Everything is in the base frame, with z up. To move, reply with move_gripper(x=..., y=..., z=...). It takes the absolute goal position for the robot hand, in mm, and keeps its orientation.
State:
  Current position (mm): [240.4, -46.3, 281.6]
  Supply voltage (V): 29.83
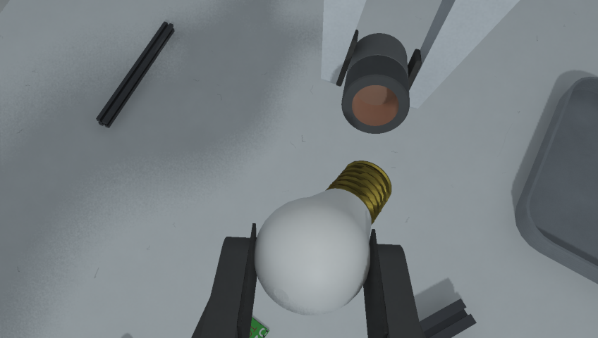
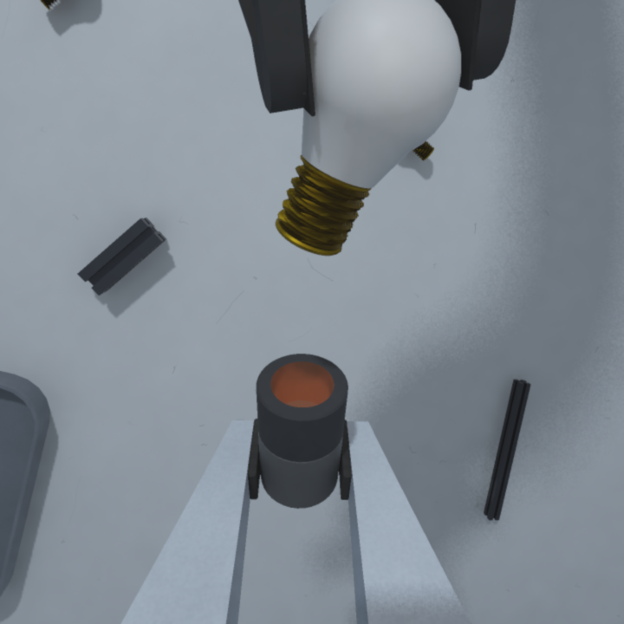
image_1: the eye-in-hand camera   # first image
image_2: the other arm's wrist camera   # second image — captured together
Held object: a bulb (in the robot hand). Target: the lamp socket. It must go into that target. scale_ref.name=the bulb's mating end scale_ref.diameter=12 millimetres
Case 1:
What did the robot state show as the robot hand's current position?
[240.4, -46.3, 281.6]
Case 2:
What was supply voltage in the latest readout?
29.83 V
